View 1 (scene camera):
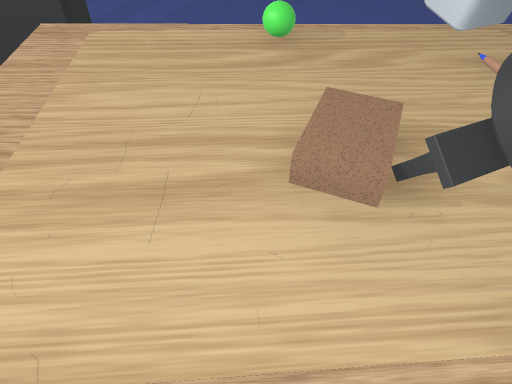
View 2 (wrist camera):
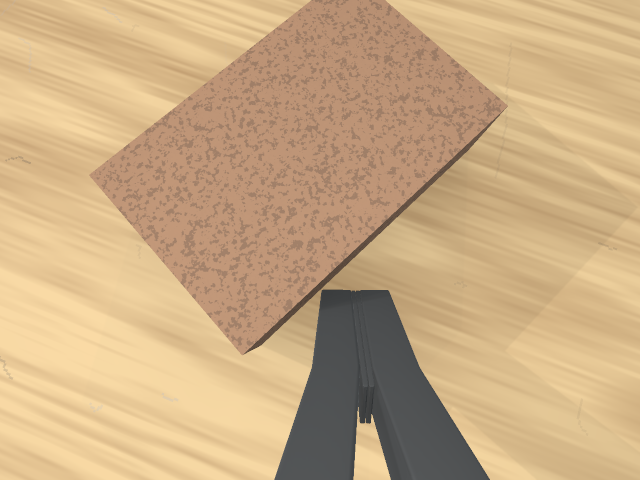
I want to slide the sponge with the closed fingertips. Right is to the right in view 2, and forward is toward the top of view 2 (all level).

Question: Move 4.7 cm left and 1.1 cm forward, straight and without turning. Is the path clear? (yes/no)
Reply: no

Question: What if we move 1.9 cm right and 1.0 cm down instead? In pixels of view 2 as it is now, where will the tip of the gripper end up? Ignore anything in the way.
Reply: [408, 307]

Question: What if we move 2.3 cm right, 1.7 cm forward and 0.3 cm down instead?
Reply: [423, 253]

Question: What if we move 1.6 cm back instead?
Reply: [355, 362]

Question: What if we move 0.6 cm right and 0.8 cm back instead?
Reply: [374, 333]
